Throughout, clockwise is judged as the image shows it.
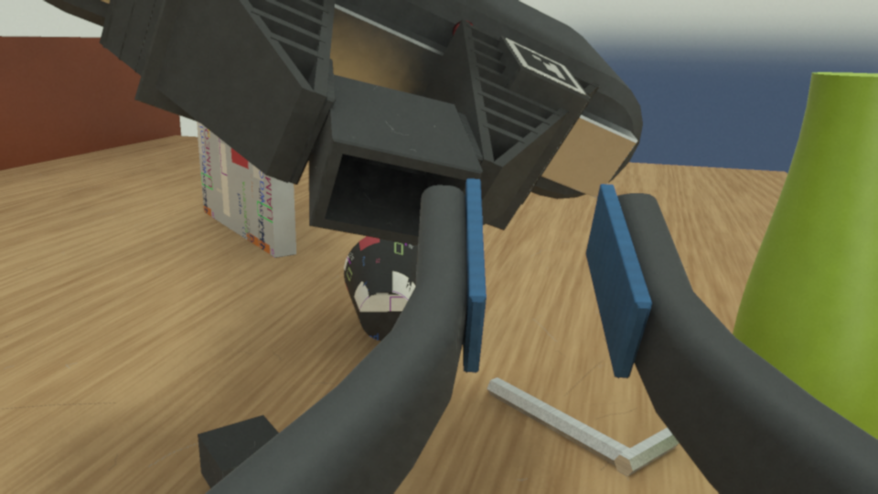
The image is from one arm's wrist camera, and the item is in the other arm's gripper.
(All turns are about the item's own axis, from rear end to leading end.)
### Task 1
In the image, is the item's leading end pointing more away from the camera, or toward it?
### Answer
toward
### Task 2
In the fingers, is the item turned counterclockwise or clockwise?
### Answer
counterclockwise
